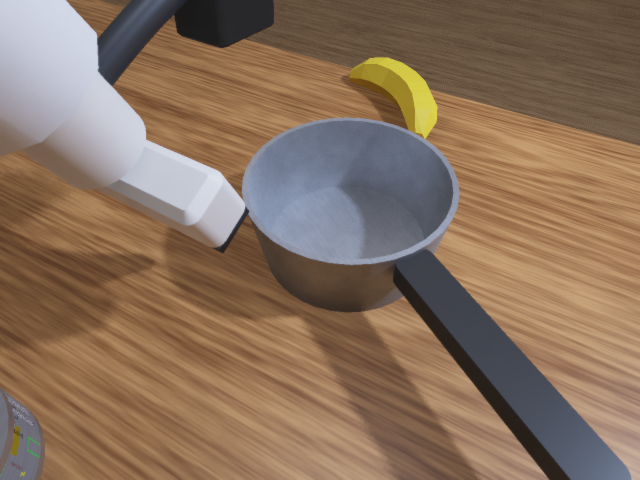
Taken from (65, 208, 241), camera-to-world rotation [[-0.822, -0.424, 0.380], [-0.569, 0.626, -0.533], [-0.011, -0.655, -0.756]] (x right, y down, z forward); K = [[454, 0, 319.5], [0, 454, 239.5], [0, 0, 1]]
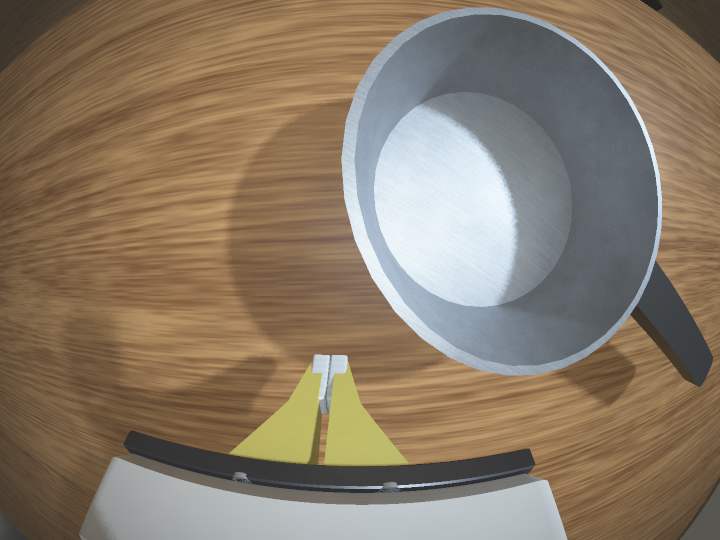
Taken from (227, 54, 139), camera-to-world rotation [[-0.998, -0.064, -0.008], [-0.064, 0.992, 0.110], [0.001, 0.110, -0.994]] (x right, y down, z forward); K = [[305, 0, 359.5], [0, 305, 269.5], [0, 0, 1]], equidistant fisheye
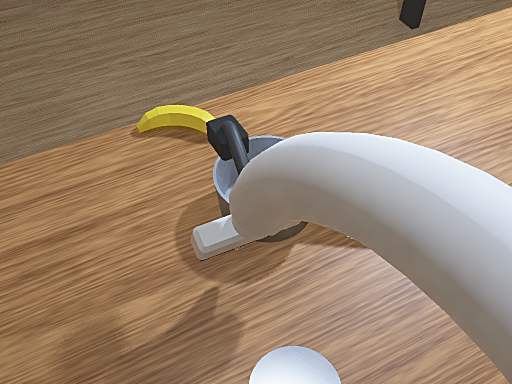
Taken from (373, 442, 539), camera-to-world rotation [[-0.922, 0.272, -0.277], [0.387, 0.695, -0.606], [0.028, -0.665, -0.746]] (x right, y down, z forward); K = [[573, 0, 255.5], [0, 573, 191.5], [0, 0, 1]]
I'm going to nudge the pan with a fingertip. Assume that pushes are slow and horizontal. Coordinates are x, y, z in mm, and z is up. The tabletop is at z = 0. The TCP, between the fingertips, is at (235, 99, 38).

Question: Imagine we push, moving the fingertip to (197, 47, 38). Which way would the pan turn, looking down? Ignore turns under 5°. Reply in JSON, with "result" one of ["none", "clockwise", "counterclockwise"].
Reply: {"result": "clockwise"}

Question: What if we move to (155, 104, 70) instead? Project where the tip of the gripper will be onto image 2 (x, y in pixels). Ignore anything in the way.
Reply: (571, 412)

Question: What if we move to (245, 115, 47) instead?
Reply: (297, 409)

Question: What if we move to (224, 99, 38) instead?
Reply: (360, 364)

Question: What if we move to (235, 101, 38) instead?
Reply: (330, 366)

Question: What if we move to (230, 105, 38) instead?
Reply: (344, 376)

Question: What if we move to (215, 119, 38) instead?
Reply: (380, 411)
